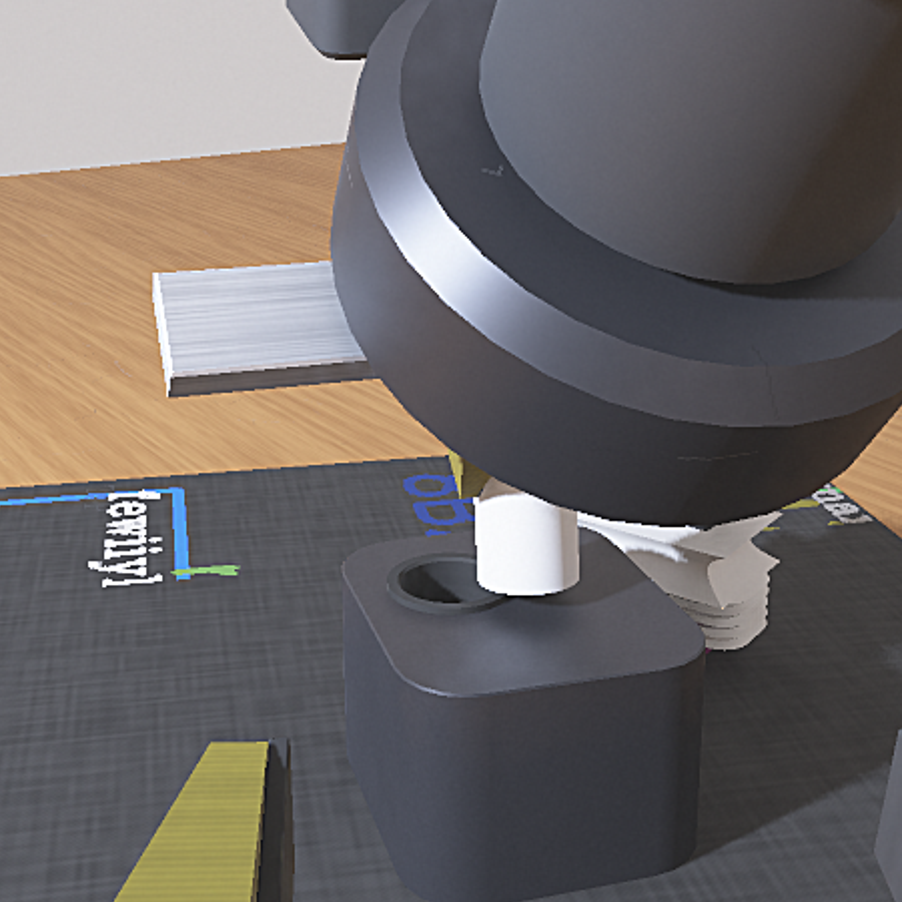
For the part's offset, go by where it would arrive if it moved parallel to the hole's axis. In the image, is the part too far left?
No

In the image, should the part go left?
Yes

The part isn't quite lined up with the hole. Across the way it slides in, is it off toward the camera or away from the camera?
toward

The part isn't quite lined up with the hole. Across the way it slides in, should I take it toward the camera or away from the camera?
away

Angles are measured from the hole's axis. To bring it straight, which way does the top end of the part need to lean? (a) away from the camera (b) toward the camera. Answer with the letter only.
b

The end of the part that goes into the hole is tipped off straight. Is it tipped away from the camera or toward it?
toward

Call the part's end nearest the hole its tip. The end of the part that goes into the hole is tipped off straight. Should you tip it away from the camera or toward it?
away

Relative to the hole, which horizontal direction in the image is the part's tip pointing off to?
Right

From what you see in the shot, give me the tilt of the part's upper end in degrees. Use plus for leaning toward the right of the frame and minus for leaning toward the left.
-3°
